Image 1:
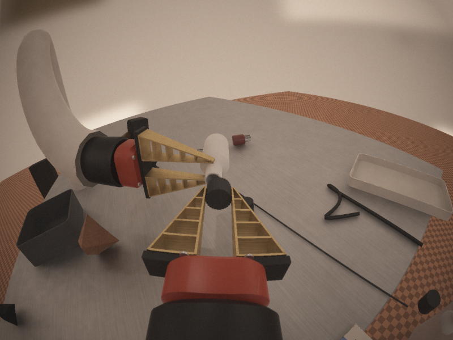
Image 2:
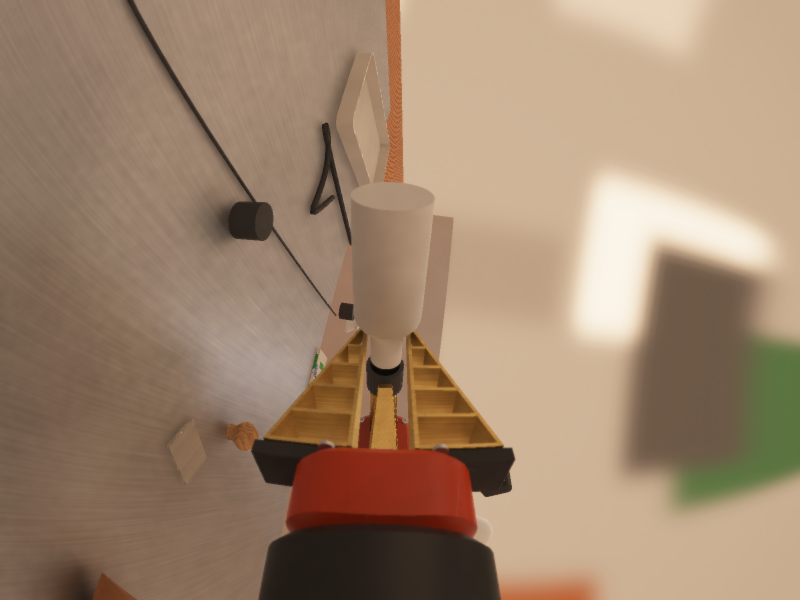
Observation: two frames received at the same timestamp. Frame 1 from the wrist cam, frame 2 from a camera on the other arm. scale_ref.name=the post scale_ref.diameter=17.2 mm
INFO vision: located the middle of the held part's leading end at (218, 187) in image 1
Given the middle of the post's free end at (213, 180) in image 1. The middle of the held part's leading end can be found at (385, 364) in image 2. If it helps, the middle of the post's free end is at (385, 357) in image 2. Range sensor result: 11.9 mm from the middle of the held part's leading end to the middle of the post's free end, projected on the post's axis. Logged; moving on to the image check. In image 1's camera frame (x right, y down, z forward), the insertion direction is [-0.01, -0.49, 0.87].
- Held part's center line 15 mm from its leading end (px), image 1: (218, 197)
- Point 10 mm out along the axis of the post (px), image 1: (212, 185)
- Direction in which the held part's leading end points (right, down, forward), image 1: [-0.01, -0.49, 0.87]
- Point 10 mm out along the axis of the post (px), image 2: (385, 369)
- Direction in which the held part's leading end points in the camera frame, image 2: [0.05, -0.79, -0.61]
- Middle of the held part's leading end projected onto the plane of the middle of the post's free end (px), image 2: (385, 350)
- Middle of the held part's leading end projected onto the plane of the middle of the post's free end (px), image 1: (219, 180)
